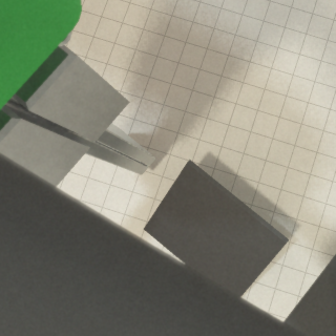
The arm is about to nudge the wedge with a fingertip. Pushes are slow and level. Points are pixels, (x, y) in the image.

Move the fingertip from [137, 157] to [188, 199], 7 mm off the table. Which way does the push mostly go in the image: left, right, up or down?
right

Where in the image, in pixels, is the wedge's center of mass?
[220, 225]

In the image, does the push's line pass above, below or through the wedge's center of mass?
Through it

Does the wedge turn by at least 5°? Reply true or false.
false
